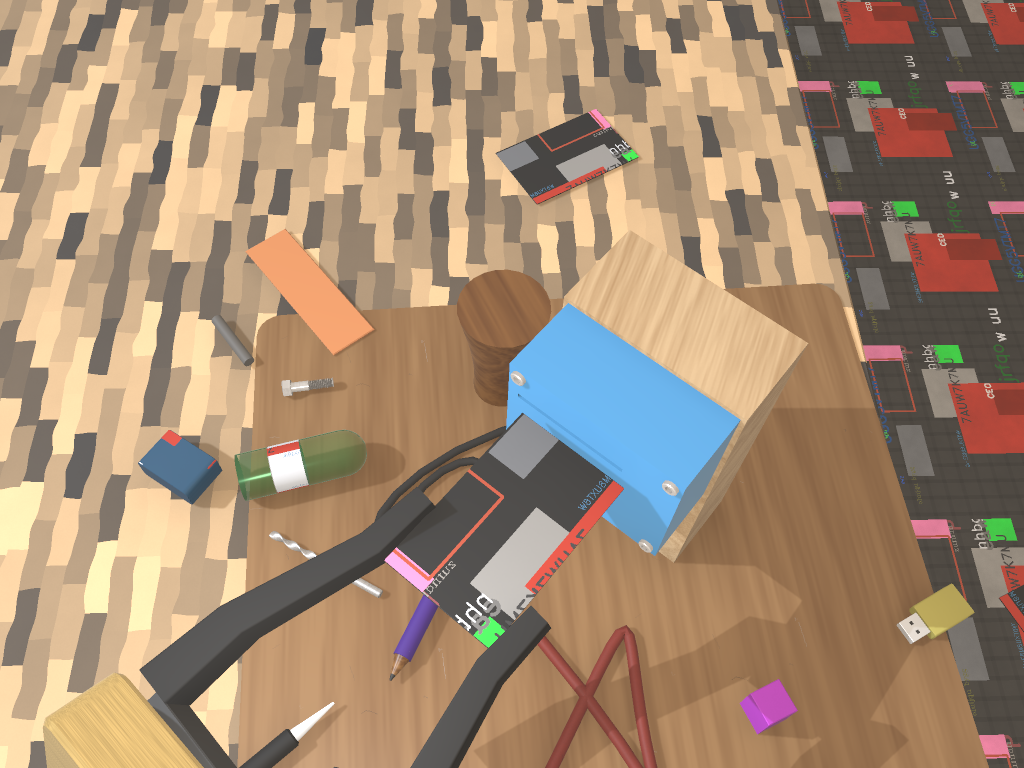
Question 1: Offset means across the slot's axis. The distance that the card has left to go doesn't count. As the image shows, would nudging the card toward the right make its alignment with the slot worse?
Yes
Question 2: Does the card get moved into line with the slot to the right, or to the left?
left
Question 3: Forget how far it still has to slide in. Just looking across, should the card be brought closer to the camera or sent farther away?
farther away
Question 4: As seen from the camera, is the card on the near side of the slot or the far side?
near
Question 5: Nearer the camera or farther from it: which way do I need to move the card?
Farther from it.
